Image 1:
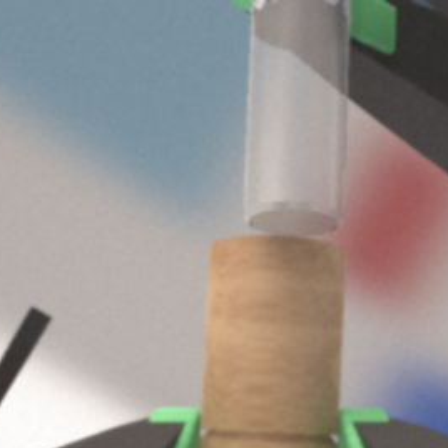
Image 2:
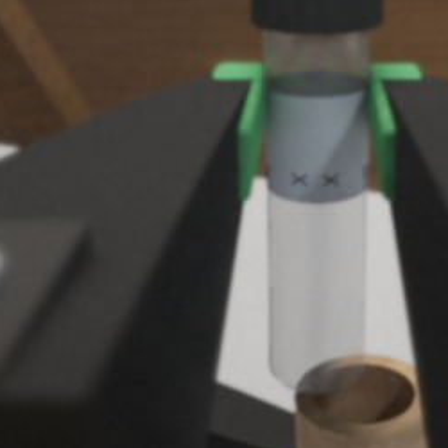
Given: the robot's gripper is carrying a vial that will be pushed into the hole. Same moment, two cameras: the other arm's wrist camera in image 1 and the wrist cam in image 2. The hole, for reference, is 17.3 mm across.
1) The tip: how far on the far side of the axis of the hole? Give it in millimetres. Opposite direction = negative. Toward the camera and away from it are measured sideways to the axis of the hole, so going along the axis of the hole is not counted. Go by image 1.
-8

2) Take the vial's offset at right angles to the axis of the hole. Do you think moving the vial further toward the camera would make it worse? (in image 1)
Yes

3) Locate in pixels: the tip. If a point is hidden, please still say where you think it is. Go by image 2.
(316, 368)

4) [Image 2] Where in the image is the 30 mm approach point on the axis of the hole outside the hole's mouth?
(358, 226)

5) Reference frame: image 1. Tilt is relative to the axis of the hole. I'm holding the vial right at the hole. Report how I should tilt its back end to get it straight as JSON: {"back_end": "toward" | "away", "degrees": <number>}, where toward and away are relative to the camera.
{"back_end": "toward", "degrees": 3}

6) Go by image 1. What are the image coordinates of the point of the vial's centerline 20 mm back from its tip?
(297, 105)

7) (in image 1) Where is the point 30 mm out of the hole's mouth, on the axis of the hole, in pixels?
(286, 81)

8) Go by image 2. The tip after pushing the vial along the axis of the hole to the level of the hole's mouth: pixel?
(317, 383)

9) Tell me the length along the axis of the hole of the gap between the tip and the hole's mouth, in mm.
3 mm

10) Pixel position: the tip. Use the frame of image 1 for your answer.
(293, 223)

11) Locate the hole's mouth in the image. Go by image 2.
(364, 392)

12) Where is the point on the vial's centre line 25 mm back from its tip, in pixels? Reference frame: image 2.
(316, 233)

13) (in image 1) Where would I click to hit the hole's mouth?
(277, 251)

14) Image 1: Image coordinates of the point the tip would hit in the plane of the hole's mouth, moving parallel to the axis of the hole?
(292, 241)

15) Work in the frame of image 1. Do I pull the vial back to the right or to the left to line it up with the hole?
left

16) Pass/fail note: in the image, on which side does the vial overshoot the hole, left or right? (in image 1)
Right

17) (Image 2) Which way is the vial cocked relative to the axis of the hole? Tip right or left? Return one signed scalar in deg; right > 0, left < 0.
-3

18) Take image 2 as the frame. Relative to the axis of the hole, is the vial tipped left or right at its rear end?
right
